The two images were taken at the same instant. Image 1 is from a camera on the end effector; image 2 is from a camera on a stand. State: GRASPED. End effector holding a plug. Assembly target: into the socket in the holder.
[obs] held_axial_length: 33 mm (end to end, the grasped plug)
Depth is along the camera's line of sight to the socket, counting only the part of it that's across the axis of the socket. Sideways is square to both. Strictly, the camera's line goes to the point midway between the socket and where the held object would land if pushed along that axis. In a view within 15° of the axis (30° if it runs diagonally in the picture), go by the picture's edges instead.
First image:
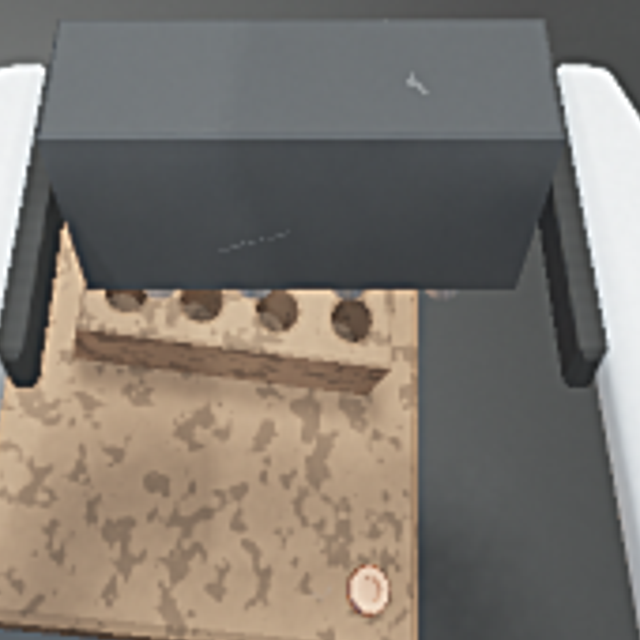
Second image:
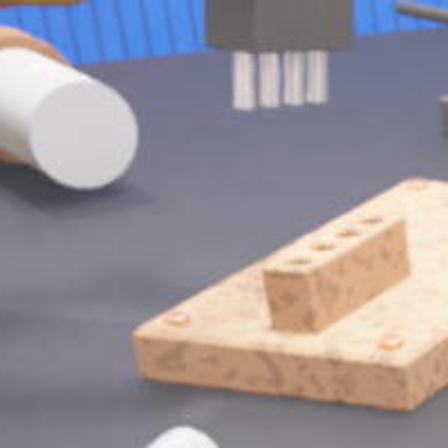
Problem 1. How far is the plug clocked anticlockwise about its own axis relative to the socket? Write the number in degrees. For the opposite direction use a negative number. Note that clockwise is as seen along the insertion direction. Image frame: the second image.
4
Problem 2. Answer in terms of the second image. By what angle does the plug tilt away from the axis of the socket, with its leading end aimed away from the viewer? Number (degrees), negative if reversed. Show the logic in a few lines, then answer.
Leading end at (281, 104)
10 mm back along its center line: (282, 42)
If it were straight, that would be at (272, 43)
The difference has a component of 1.5 px away from the viewer
At about 1.25 px/mm, that's 1.5 / 1.25 = 1.2 mm
Its back end leans asin(1.2 / 10) = 7° that way, so its leading end points toward the viewer
So: -7
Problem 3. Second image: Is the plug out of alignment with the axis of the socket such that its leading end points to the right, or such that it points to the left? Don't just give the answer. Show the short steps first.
Leading end at (281, 104)
10 mm back along its center line: (282, 42)
If it were straight, that would be at (272, 43)
The difference has a component of 10.1 px to the right
At about 6.23 px/mm, that's 10.1 / 6.23 = 1.6 mm
Its back end leans asin(1.6 / 10) = 9° that way, so its leading end points to the left
So: left
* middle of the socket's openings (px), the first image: (240, 303)
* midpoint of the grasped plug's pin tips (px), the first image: (301, 281)
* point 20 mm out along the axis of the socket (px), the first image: (273, 234)
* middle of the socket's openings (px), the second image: (335, 239)
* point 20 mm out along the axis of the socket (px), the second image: (318, 125)
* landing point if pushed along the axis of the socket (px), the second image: (302, 240)
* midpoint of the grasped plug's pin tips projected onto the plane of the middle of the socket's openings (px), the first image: (257, 358)
